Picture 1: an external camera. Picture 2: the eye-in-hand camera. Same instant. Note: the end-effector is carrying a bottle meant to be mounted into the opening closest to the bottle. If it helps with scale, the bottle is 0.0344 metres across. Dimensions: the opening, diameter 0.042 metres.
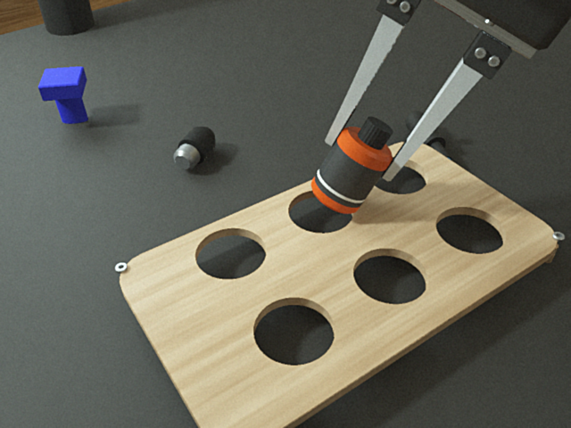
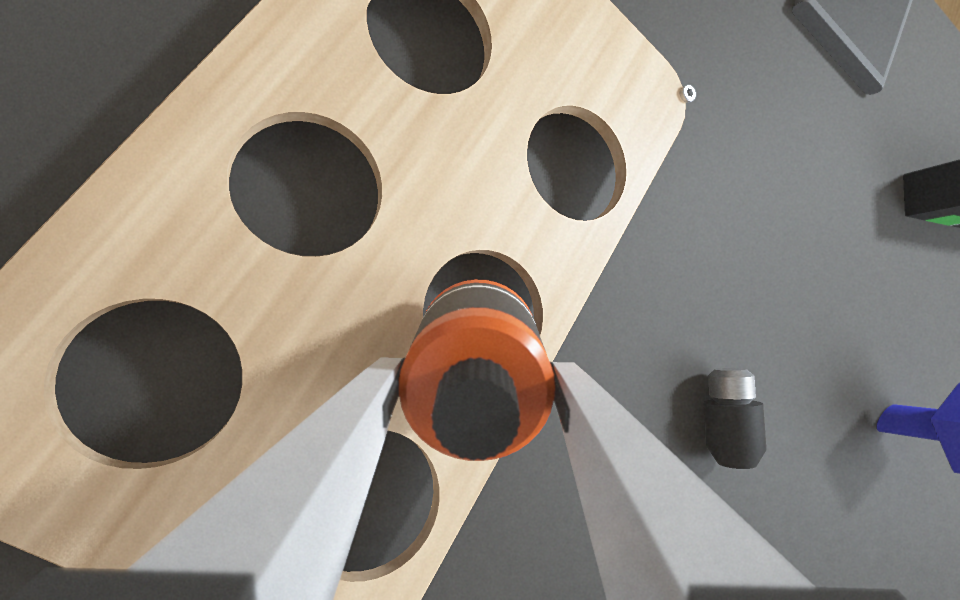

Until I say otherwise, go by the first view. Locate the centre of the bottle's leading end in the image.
(333, 197)
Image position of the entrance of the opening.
(320, 210)
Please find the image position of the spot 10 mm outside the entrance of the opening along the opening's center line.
(321, 198)
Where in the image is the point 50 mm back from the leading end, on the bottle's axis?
(375, 133)
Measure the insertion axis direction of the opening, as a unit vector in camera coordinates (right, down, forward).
[0.00, 0.74, 0.68]
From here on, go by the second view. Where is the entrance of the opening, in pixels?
(486, 314)
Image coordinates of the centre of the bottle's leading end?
(478, 334)
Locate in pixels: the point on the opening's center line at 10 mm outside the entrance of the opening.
(499, 312)
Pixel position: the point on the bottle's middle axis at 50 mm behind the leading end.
(476, 406)
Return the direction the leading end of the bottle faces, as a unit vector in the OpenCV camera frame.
[0.00, -0.23, 0.97]
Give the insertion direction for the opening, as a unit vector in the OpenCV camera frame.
[-0.38, 0.07, 0.92]
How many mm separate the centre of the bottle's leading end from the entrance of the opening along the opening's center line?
7.4 mm
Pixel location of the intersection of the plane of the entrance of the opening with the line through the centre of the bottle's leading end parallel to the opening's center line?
(469, 334)
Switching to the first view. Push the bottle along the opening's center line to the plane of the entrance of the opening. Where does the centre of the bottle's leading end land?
(332, 206)
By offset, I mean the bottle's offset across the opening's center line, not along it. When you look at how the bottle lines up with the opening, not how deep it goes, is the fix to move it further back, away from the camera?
No
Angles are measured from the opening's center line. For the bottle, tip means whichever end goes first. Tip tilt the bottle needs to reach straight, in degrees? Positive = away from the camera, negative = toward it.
+11.7°
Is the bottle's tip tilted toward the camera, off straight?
Yes.
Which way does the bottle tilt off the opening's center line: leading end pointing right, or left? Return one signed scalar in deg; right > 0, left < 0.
-26.2
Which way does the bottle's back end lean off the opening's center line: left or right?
right
